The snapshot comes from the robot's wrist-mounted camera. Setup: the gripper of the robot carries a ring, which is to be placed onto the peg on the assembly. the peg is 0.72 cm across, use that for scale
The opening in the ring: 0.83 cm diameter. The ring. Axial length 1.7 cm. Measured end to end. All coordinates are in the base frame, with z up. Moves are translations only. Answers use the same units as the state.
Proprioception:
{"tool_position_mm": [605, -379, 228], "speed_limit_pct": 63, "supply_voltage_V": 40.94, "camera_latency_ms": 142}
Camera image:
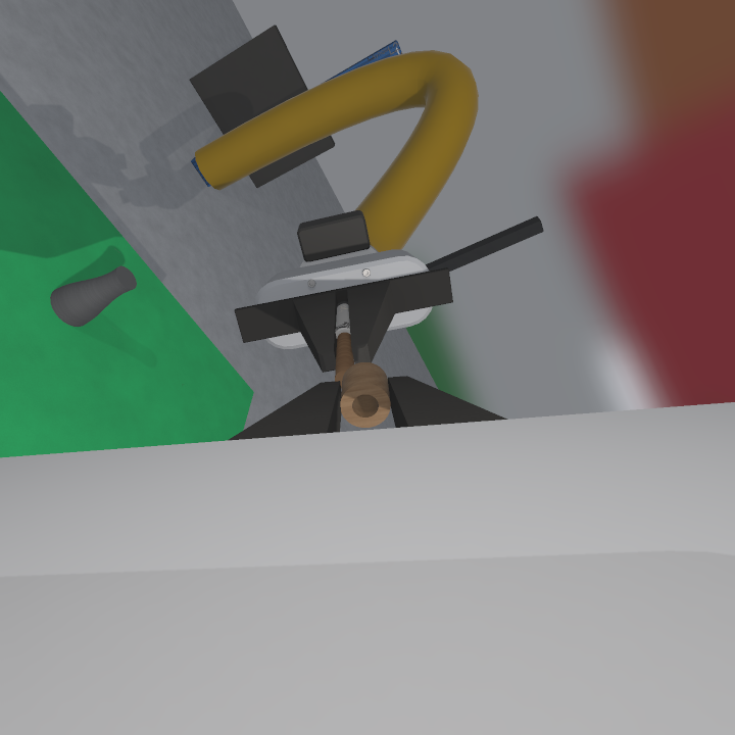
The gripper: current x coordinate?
605
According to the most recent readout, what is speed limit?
63%
